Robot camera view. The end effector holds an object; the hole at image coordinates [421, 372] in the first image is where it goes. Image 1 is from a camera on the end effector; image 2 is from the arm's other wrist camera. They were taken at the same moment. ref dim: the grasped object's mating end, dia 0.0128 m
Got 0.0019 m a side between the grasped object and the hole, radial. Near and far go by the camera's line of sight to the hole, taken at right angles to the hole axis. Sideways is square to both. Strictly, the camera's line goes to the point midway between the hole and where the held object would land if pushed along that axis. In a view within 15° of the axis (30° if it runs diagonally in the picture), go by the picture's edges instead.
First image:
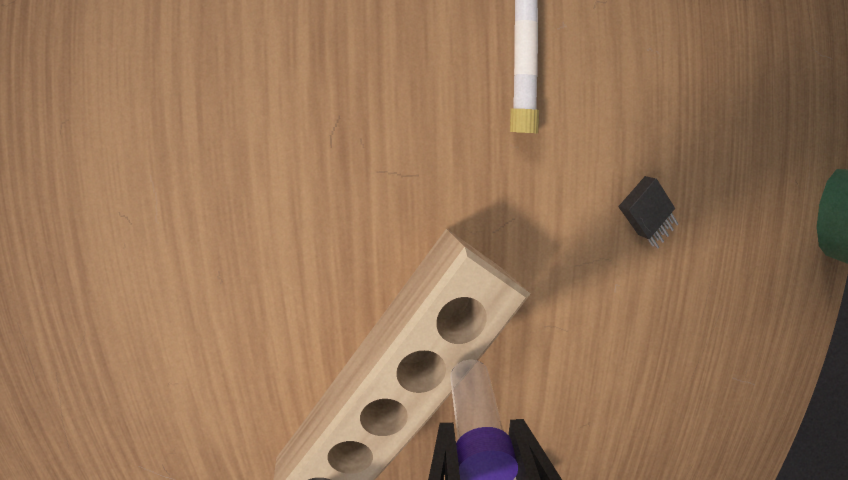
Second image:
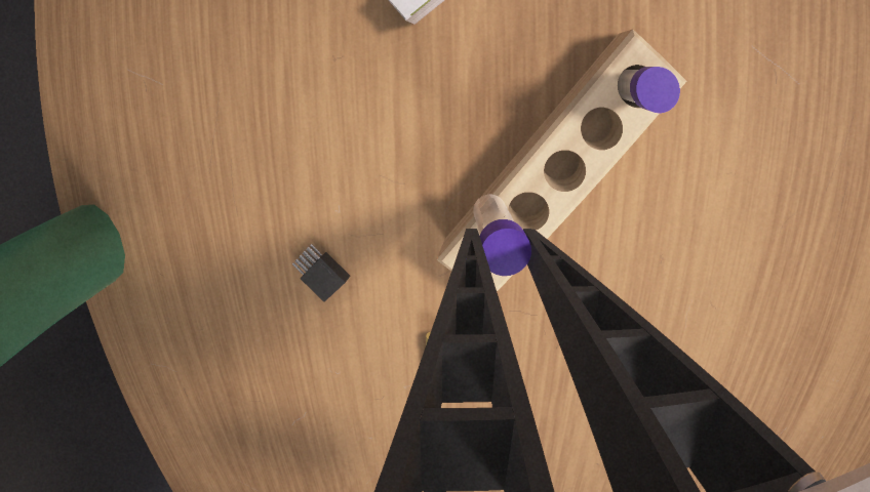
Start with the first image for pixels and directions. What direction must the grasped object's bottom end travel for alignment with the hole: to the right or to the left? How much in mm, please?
14.3 mm left
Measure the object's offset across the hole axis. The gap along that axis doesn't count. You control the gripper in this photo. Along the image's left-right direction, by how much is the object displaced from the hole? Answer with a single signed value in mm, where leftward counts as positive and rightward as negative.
-14.3 mm
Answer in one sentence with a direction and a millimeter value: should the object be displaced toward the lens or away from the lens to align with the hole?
It should be displaced 6.4 mm toward the lens.
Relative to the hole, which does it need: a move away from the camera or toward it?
toward
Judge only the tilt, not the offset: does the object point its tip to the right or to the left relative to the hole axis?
right
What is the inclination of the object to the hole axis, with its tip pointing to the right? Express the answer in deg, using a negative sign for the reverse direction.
9
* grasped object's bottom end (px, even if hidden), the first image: [469, 374]
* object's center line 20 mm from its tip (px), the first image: [476, 410]
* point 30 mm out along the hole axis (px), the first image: [440, 427]
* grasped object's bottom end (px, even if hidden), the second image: [489, 209]
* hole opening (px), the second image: [528, 212]
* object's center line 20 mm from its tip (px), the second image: [495, 225]
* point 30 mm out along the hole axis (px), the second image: [530, 239]
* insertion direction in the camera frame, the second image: [0.16, -0.37, 0.91]
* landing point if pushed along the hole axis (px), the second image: [489, 207]
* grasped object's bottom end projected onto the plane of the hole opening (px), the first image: [467, 370]
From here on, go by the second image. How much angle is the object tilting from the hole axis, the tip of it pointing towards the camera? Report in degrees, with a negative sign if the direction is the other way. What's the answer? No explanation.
-1
